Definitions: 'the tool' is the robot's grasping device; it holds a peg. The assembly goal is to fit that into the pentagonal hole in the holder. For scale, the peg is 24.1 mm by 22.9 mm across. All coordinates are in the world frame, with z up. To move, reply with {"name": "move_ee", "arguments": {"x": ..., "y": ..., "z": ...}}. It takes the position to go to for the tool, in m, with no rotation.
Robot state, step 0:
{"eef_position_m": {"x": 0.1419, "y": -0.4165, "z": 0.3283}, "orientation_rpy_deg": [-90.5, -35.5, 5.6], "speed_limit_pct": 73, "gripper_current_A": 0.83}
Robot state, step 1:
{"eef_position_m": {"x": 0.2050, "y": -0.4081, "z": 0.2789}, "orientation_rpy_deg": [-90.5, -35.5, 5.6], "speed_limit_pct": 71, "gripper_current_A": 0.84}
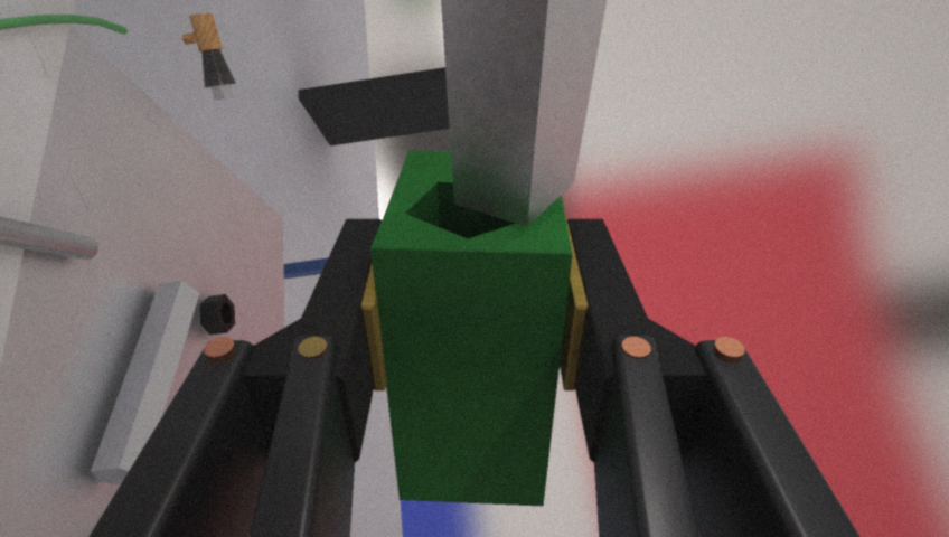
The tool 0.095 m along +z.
{"name": "move_ee", "arguments": {"x": 0.2050, "y": -0.4081, "z": 0.3739}}

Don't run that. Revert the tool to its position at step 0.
{"name": "move_ee", "arguments": {"x": 0.1419, "y": -0.4165, "z": 0.3283}}

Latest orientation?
[-90.5, -35.5, 5.6]
